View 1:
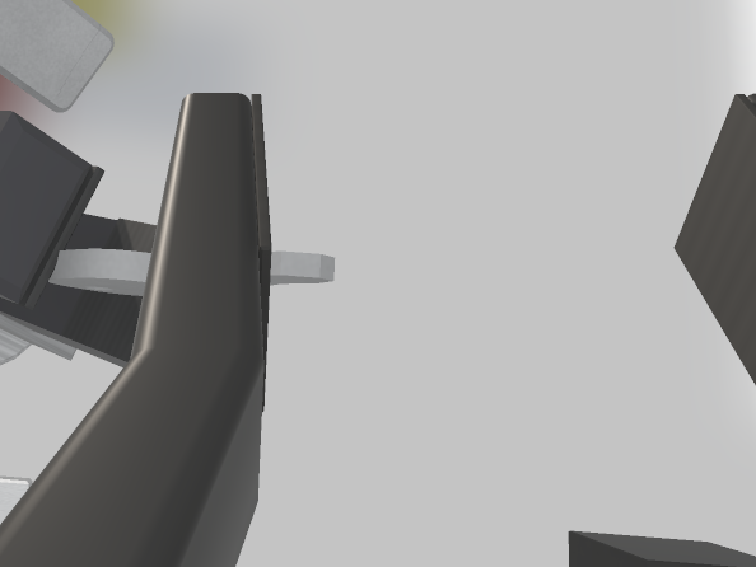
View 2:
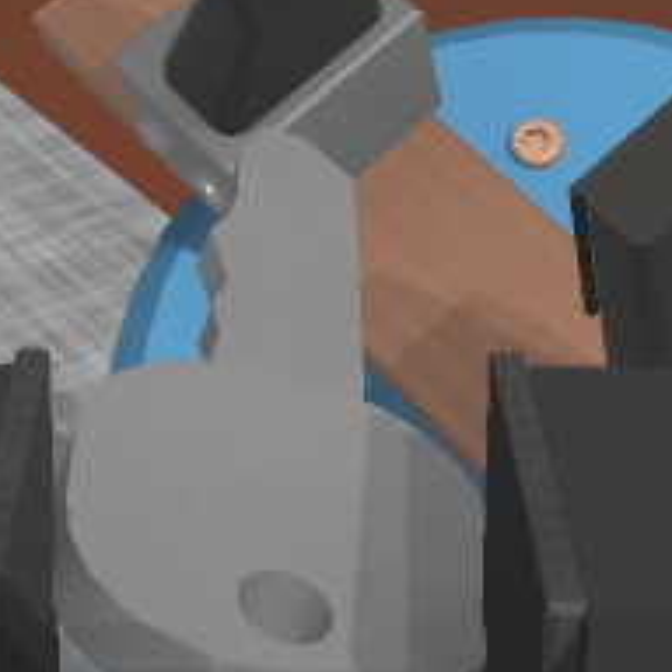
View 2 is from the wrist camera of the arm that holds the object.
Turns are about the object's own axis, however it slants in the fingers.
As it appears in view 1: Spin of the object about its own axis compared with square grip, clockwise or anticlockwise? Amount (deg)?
17° anticlockwise
